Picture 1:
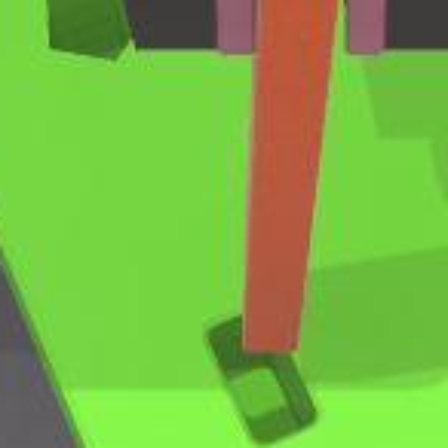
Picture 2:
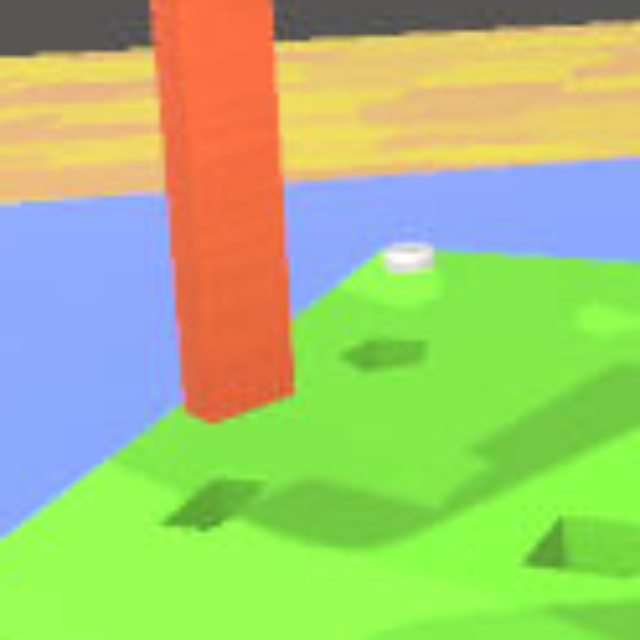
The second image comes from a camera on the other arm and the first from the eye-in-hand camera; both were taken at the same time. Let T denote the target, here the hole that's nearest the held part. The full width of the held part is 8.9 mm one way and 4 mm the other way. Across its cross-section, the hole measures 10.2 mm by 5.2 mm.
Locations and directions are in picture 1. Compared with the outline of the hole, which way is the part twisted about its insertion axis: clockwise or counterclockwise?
It's twisted clockwise.
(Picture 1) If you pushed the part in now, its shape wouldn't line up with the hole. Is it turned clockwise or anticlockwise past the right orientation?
It's turned clockwise past it.
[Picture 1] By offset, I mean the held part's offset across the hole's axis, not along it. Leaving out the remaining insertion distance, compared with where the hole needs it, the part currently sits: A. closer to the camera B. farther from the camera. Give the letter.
B
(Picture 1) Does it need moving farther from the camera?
No.
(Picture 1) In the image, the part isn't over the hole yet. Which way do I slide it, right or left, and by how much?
Left, 0.9 mm
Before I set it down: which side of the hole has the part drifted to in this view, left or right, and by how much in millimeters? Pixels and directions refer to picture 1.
Right, 0.9 millimeters
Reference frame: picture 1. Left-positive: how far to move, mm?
0.9 mm
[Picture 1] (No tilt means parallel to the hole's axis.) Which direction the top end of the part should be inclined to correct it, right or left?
It should be inclined to the left.
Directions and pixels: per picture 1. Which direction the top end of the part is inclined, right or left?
It is inclined to the right.
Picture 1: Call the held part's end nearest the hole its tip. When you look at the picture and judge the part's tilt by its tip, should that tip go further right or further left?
The tip should go further right.
